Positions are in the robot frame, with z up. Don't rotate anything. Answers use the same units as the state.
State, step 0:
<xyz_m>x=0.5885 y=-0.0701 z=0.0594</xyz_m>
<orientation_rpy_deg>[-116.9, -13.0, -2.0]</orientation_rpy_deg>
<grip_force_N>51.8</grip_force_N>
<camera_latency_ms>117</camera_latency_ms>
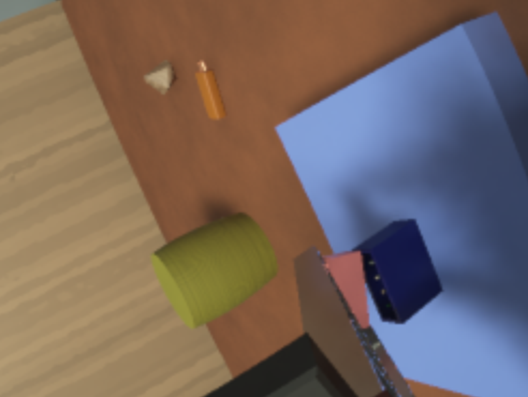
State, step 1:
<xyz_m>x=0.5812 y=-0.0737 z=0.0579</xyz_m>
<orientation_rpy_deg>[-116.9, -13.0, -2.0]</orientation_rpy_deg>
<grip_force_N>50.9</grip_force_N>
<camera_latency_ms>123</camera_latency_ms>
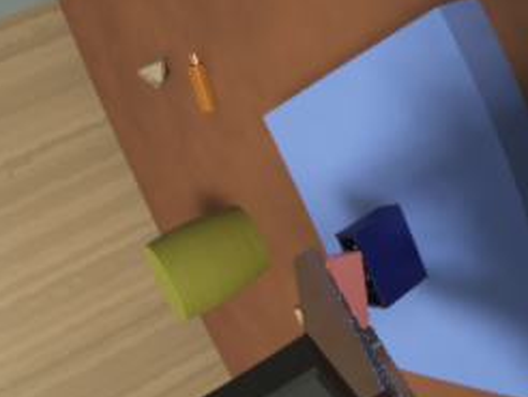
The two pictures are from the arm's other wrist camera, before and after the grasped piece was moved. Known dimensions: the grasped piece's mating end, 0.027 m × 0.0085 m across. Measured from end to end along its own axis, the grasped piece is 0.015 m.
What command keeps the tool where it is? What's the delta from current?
x=0.0000 y=0.0000 z=0.0000
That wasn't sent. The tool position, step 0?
x=0.5885 y=-0.0701 z=0.0594
